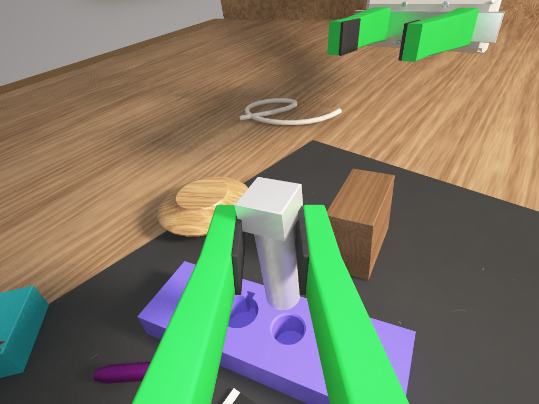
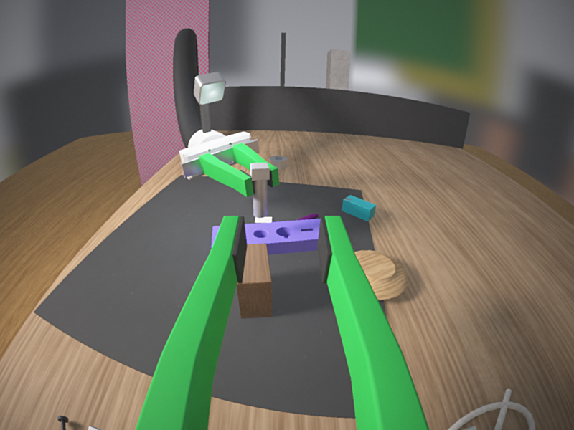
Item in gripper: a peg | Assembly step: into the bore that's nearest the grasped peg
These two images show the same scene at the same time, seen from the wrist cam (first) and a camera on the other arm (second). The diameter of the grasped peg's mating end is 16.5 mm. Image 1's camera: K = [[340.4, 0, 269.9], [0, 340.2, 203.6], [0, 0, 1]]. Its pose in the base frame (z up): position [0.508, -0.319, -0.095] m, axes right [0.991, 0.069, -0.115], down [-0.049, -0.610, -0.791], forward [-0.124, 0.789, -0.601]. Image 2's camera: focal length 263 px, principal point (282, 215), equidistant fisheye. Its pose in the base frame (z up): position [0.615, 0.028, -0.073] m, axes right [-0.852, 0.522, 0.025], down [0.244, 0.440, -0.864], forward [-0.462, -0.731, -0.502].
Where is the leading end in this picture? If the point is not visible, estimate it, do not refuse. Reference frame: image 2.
(260, 215)
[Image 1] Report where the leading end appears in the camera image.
(283, 296)
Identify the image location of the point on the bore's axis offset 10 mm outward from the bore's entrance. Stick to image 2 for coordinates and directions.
(260, 226)
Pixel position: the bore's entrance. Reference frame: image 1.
(287, 328)
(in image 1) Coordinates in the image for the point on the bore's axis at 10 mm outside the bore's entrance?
(286, 317)
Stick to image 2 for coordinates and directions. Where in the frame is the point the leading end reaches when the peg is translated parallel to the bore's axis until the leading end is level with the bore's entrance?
(260, 233)
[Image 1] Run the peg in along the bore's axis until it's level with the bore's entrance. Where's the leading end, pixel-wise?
(287, 328)
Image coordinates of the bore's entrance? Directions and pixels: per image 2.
(260, 233)
